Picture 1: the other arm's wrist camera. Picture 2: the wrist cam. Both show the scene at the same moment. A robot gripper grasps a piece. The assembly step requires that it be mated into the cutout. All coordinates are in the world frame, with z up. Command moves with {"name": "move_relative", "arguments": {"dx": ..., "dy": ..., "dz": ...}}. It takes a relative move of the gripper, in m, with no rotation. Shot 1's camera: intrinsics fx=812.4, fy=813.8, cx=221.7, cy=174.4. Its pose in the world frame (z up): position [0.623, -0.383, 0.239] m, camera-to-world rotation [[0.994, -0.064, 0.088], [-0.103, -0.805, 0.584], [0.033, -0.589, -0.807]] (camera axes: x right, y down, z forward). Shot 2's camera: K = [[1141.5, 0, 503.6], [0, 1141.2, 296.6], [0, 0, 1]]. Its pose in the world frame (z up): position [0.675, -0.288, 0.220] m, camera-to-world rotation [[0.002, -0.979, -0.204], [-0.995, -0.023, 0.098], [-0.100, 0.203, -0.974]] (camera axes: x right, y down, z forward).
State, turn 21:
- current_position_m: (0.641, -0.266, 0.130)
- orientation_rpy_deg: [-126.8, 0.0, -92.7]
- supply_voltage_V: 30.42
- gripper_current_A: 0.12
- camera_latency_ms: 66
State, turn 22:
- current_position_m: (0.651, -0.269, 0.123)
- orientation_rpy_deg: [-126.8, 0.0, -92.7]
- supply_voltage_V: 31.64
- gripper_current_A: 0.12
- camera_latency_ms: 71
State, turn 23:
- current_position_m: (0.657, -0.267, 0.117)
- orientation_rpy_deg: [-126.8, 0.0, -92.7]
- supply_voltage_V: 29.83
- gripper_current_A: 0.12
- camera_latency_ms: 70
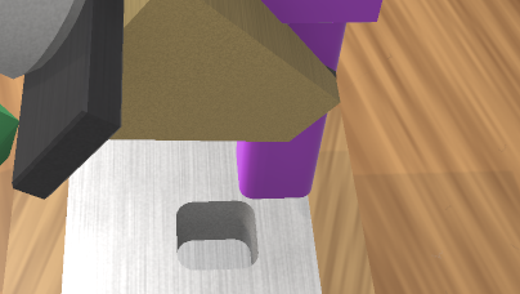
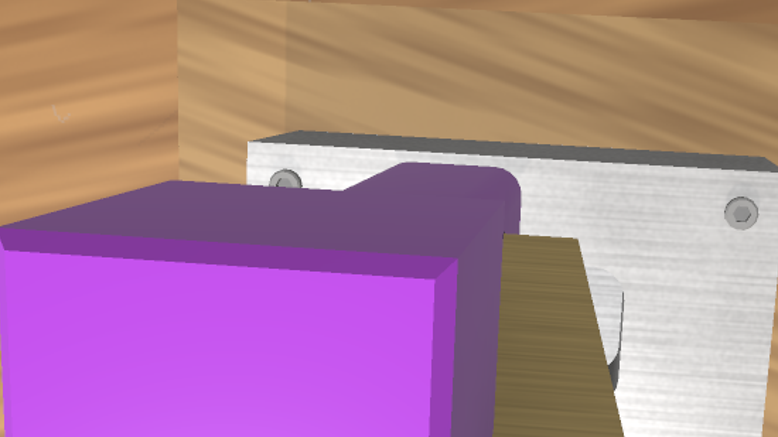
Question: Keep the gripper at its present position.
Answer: {"name": "move_relative", "arguments": {"dx": 0.000, "dy": 0.000, "dz": 0.000}}
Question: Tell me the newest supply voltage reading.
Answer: 29.83 V
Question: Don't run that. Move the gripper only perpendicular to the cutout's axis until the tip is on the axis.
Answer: {"name": "move_relative", "arguments": {"dx": -0.015, "dy": -0.012, "dz": 0.000}}
